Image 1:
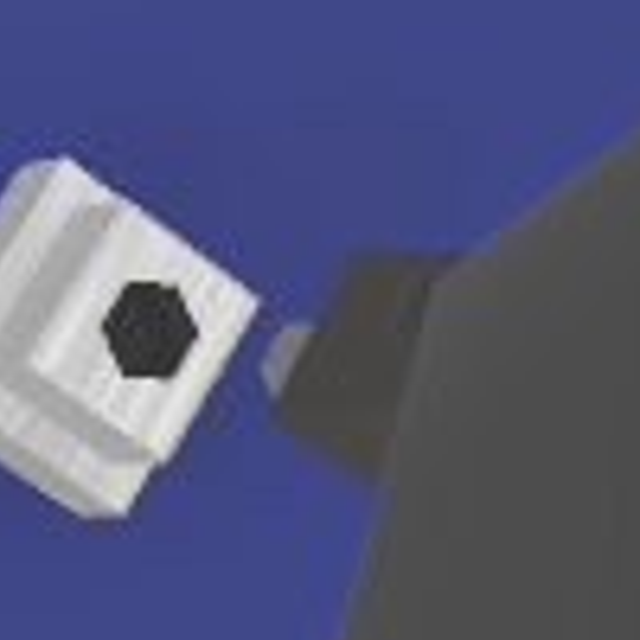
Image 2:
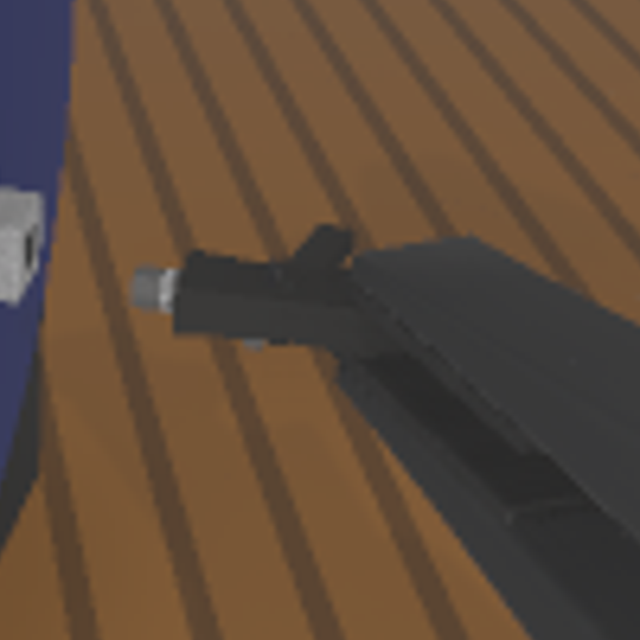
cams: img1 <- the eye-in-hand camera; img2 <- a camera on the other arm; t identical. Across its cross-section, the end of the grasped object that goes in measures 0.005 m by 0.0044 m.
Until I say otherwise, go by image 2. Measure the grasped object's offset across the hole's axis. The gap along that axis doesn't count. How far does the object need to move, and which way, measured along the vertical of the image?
3.1 mm toward the top
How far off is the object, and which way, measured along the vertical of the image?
3.1 mm toward the bottom
